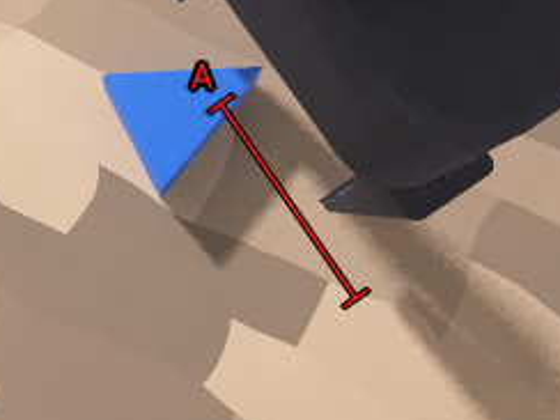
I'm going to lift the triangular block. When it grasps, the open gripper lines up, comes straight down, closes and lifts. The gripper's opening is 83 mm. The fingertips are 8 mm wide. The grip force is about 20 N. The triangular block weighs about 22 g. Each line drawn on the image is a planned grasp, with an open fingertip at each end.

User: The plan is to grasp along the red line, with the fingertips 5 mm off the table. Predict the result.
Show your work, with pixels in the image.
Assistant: Open fingertips: [220, 104] and [355, 298]
Way in: a finger hits the triangular block at [213, 95].
Answer: A finger hits the triangular block on the way in.
